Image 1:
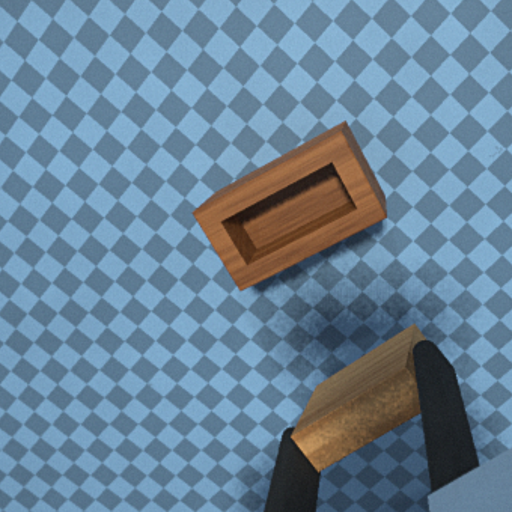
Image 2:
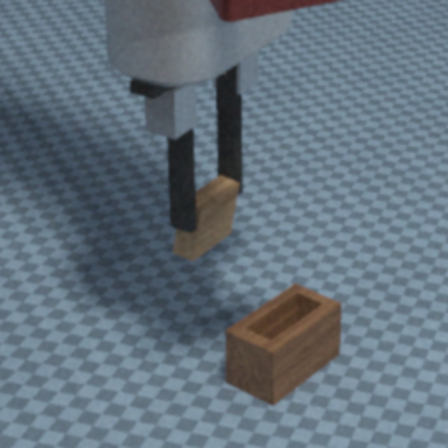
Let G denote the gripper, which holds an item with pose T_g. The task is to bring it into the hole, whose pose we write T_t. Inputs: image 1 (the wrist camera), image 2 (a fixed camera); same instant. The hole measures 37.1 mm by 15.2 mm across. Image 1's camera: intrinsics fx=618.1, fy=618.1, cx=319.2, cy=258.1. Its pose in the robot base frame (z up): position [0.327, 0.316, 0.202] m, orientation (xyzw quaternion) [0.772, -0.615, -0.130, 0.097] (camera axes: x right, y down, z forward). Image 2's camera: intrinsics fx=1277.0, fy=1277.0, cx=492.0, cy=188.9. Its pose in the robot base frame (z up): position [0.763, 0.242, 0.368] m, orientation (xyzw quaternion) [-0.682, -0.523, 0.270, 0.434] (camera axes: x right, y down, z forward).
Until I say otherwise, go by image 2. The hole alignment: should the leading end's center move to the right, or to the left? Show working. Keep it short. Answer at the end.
Leading end at (202, 243), hole at (284, 315)
Gap along the axis ≈ 24.9 mm
Pushed straight in, it lands at (203, 288)
Its miss has a component of 80.9 px to the left
Scale that way ≈ 2.2 px/mm
Offset = 80.9 / 2.2 = 36.8 mm
Answer: right
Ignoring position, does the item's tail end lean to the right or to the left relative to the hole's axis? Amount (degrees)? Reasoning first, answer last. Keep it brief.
Leading end at (202, 243)
20 mm back along its center line: (208, 206)
If it were straight, that would be at (201, 205)
The difference has a component of 6.9 px to the right
At about 2.27 px/mm, that's 6.9 / 2.27 = 3.0 mm
Its tail end leans asin(3.0 / 20) = 9° that way, so its leading end points to the left
Answer: right, 9°
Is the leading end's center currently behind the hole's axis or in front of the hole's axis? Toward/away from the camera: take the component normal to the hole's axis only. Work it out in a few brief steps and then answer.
Image 2: leading end at (202, 243), hole at (284, 315)
Image 1: leading end at (376, 370), hole at (288, 215)
Let g be the gap along the axis, d the offset away from image 2's camera, and s the offset to the right in image 2
s ≈ -36.8 mm
In image 2 it looks 33.4 mm out along the axis: 0.82 g + 0.57 d + 0.02 s = 33.4
In image 1 it looks 25.1 mm out along the axis: 0.28 g + 0.95 d + 0.13 s = 25.1
Solving: g = 24.9 mm, d = 24.1 mm
Answer: behind
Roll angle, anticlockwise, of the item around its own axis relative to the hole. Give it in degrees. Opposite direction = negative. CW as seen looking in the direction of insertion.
+10
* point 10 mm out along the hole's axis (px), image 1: (283, 224)
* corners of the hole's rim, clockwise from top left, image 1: (220, 221), (332, 161), (357, 209), (247, 265)
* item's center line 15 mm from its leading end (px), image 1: (368, 396)
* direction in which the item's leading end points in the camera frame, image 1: [0.22, -0.24, 0.95]
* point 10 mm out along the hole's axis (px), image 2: (285, 297)
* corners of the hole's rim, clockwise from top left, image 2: (245, 328), (297, 292), (323, 303), (271, 340)
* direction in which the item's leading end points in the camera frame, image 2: [-0.24, 0.86, 0.45]
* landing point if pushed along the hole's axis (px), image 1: (375, 331)
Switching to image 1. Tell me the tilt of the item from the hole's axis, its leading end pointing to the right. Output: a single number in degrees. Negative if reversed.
+8
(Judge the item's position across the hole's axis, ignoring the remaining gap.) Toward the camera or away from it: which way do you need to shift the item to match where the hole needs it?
Toward
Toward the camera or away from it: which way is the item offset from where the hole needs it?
Away
